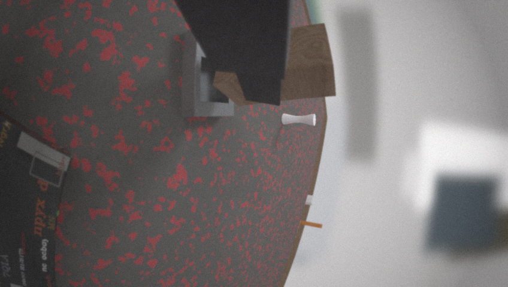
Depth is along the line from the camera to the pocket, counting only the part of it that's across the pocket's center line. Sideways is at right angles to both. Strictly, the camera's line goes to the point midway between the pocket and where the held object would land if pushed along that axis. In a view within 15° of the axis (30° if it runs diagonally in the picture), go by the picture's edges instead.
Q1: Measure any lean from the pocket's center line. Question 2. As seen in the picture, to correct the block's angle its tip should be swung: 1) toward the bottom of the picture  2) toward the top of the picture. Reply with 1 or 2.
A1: 2
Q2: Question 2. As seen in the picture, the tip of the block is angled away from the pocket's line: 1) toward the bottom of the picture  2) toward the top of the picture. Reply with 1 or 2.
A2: 1
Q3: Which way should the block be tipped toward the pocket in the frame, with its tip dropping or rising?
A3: rising
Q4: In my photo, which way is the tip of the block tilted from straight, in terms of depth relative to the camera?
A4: Toward the camera
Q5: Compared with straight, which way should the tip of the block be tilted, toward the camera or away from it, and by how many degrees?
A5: Away from the camera, 6°
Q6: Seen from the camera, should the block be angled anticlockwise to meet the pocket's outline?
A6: Yes
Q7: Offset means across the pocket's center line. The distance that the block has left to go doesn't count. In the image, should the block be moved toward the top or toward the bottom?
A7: Bottom
